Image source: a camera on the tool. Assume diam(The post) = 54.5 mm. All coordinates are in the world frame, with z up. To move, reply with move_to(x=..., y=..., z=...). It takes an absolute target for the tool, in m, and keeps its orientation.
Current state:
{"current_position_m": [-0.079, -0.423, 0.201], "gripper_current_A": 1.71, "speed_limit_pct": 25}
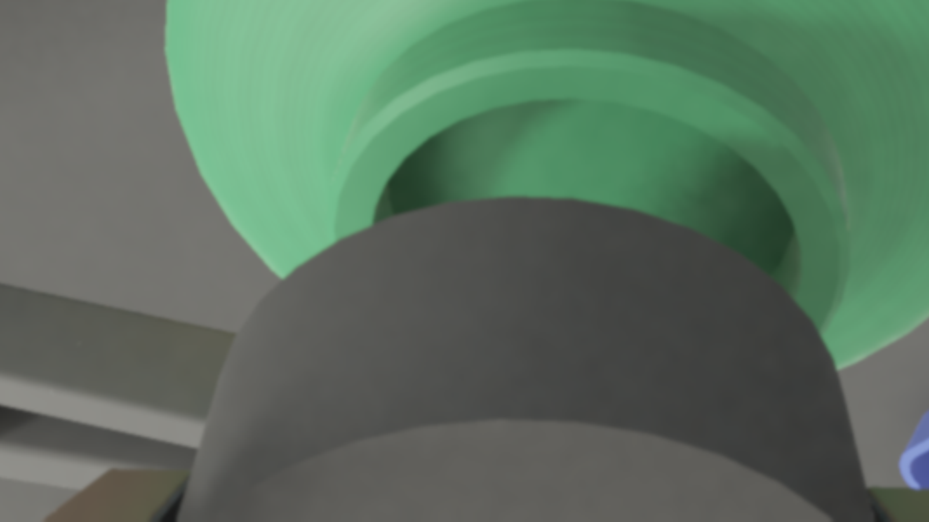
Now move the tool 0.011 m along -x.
move_to(x=-0.090, y=-0.423, z=0.201)

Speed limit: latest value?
25%
